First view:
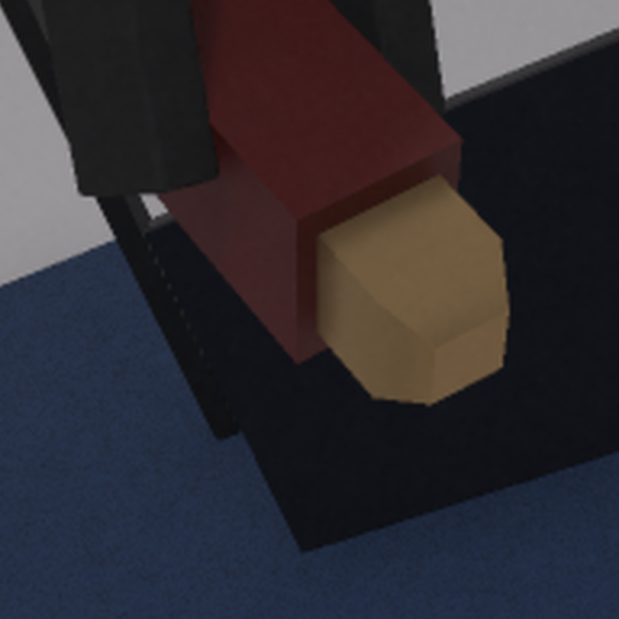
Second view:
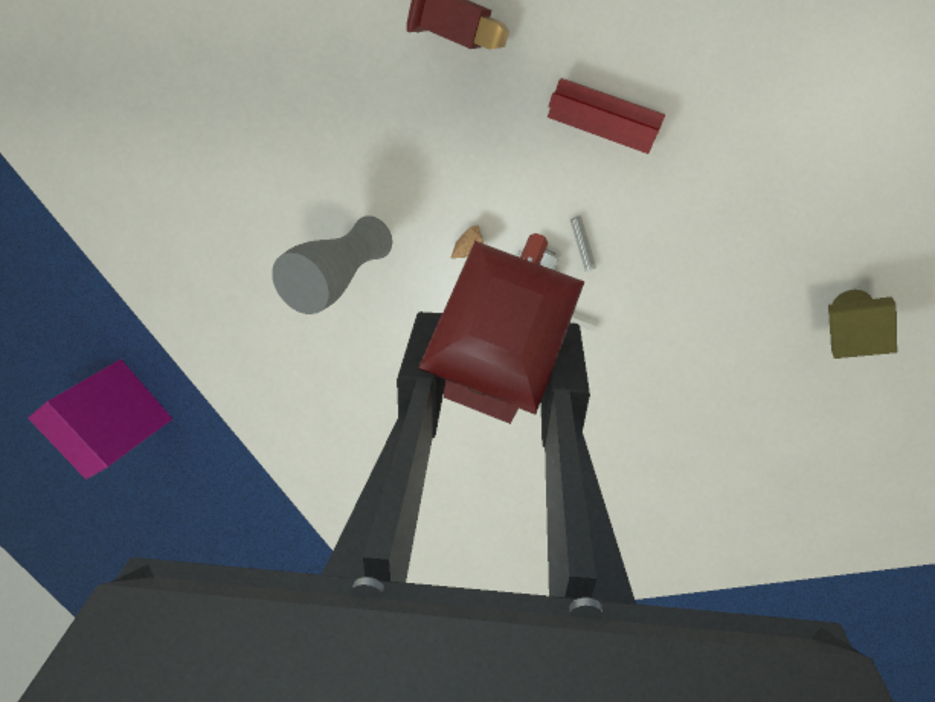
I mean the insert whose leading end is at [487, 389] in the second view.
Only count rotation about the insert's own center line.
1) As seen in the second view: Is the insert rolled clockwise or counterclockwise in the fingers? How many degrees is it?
clockwise, 17 degrees
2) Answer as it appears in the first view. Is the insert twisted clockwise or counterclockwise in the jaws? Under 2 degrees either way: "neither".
counterclockwise
